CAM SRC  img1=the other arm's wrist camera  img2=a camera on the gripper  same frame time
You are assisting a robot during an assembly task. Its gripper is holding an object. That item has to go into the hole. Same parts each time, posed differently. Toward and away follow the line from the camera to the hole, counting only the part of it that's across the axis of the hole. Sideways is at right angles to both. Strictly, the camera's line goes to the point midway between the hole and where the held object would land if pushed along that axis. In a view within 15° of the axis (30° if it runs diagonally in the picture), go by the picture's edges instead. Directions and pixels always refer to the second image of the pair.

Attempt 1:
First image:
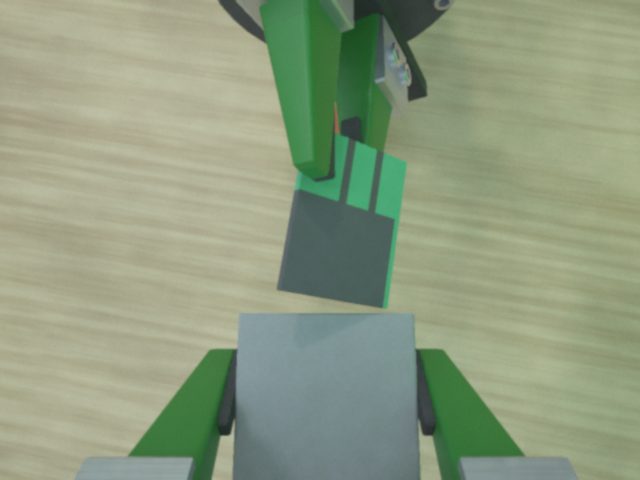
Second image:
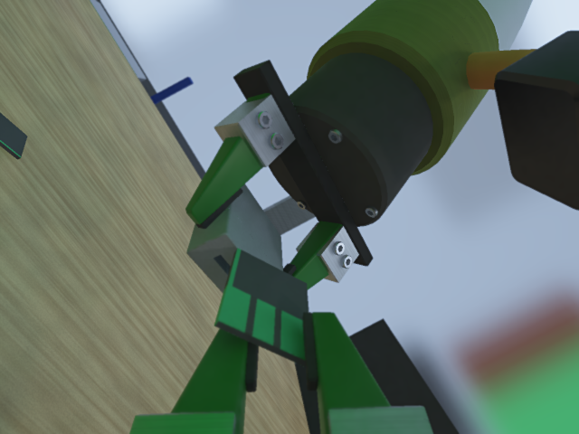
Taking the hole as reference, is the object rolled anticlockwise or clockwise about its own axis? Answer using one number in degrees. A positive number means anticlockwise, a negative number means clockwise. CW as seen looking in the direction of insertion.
30.3

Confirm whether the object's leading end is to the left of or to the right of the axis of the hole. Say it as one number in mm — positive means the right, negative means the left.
9.7

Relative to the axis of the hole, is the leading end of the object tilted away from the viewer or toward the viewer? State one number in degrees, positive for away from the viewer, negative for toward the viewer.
8.6

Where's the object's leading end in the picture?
[271, 268]

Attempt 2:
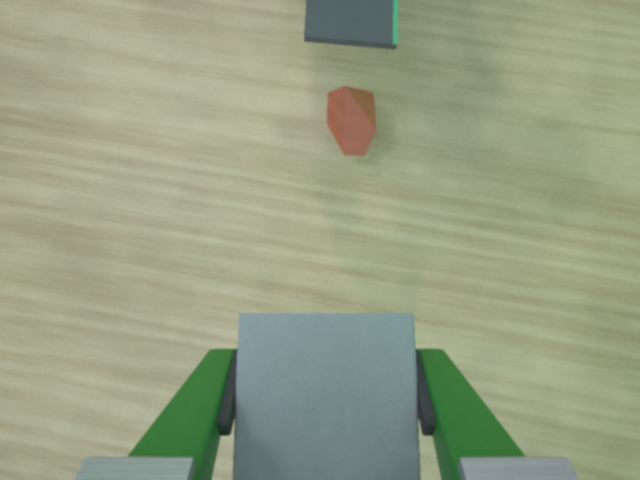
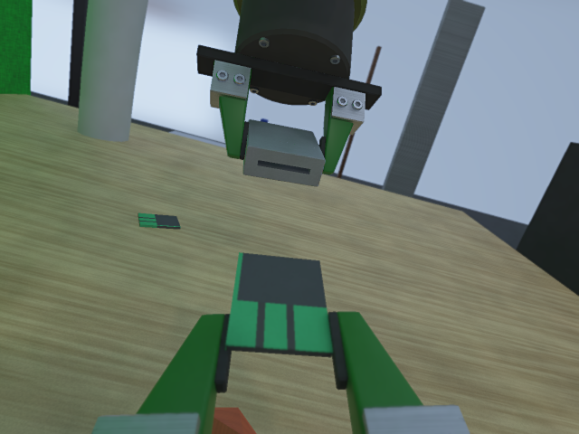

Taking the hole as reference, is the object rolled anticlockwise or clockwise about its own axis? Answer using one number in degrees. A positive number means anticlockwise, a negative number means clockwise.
3.6

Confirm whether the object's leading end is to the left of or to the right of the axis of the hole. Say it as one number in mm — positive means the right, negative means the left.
-6.2

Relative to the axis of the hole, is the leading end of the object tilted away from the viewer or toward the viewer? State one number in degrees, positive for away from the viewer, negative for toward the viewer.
-1.9

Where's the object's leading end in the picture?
[279, 258]

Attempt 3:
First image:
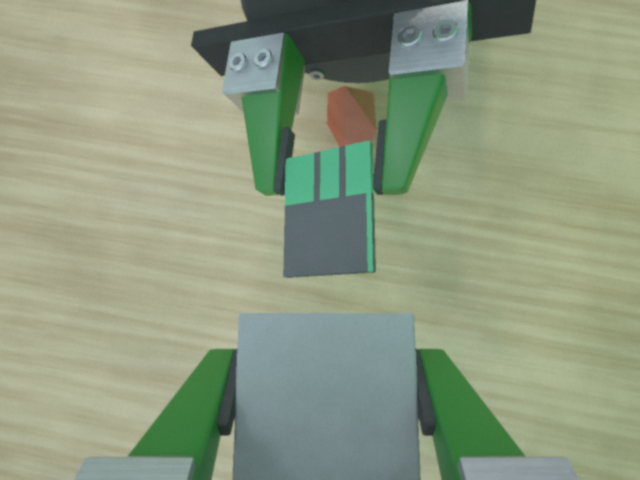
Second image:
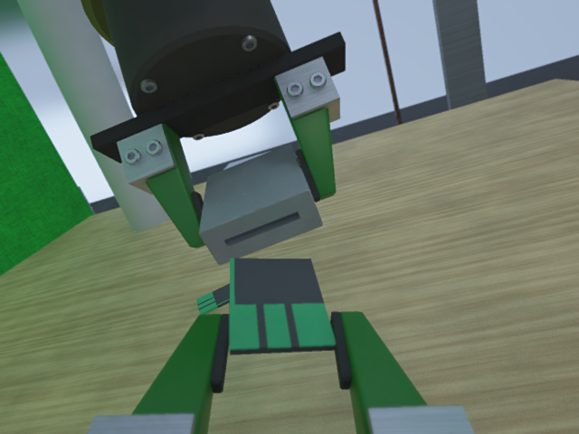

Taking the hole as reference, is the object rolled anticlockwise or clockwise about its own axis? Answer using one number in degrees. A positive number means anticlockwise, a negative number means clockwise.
-26.9

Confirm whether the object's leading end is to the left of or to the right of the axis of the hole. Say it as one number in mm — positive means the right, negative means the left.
1.4

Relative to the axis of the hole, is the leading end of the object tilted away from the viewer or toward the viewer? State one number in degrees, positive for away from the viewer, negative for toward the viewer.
-1.0

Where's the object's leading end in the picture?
[270, 260]

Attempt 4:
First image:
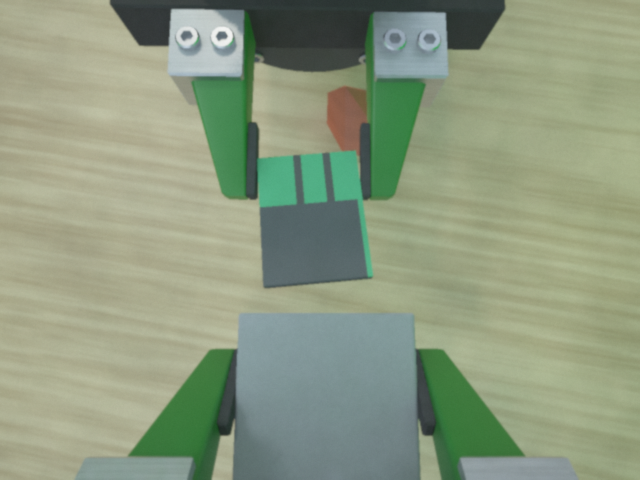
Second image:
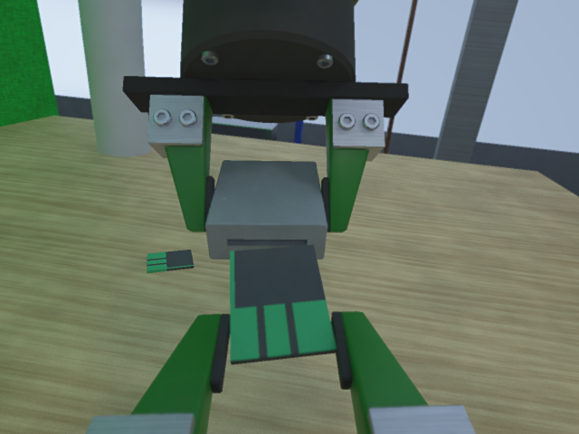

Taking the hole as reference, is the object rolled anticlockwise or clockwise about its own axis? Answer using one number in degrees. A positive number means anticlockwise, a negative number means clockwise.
1.0

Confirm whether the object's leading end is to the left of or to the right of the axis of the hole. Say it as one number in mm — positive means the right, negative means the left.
1.7

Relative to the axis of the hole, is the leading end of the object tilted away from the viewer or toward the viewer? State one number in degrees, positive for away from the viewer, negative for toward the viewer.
-8.5

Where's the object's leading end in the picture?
[272, 249]

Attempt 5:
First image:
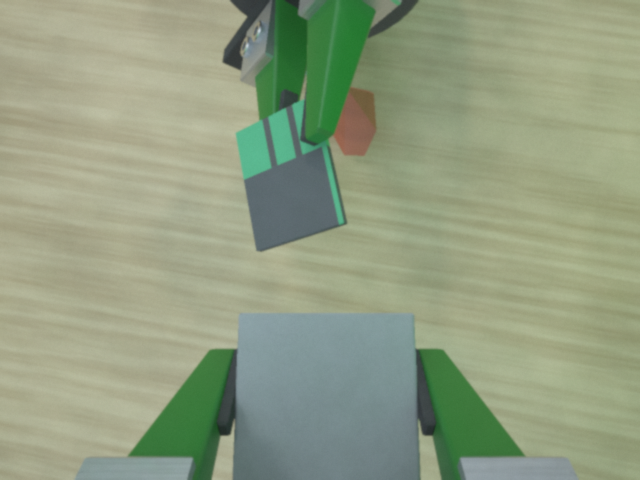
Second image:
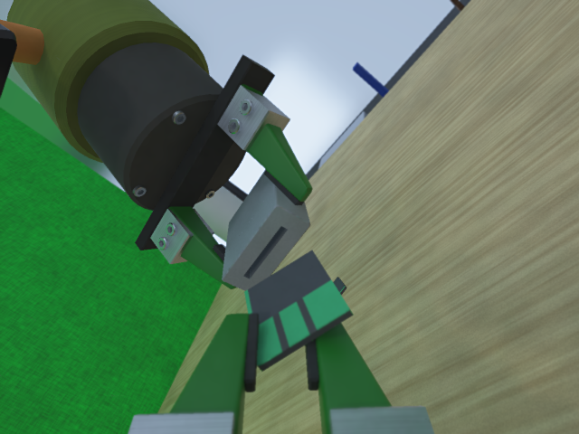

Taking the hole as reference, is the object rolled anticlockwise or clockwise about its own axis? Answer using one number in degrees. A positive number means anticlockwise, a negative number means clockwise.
-27.2

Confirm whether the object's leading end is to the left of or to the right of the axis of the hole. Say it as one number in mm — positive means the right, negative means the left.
4.4

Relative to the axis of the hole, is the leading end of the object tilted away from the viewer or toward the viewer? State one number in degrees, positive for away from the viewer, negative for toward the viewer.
9.2

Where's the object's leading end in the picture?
[279, 272]

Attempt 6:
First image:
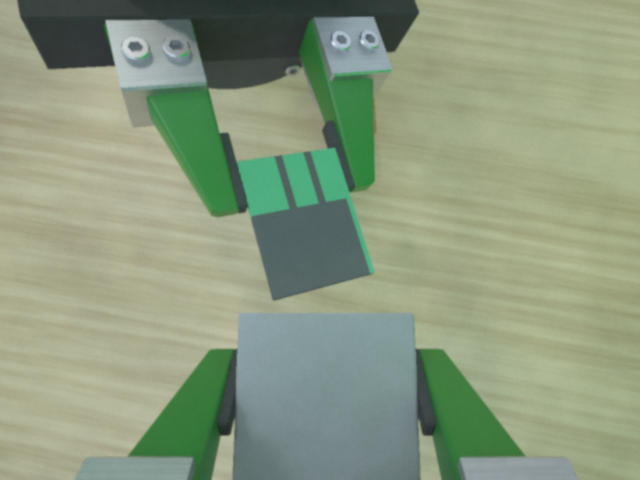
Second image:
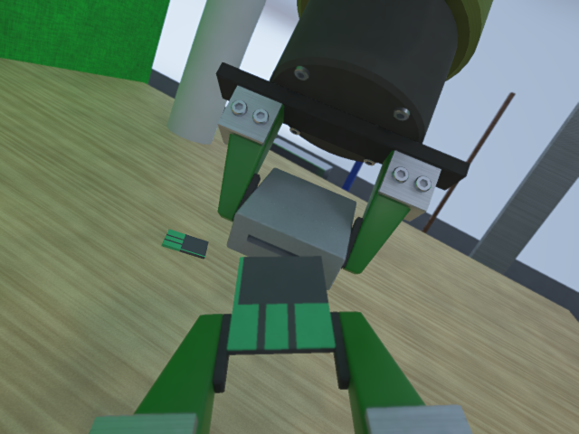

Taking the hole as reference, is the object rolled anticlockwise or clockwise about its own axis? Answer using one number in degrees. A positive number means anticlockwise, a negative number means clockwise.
17.6

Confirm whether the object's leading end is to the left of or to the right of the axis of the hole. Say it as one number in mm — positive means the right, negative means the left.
0.0

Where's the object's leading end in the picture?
[280, 258]
